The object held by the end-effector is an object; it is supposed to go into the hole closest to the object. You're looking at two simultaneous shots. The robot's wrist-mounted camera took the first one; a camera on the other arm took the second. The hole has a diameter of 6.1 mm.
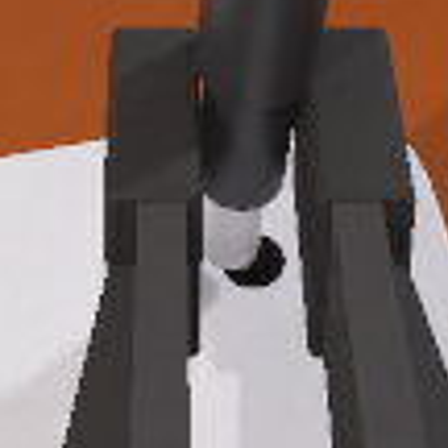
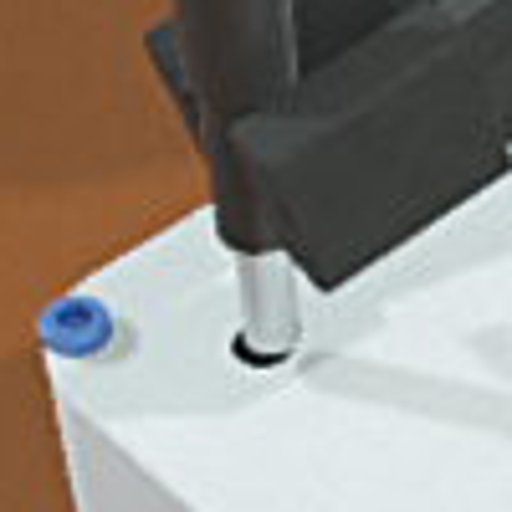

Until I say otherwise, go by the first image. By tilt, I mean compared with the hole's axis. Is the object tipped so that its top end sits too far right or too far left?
right

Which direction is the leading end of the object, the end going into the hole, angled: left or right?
left

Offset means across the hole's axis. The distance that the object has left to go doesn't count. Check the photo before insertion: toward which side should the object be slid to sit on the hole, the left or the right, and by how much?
The right, 2.2 mm

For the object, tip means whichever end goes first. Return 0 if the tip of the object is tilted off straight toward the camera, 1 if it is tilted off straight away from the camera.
1

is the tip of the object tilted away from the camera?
yes

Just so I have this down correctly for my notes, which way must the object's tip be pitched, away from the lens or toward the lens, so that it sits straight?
Toward
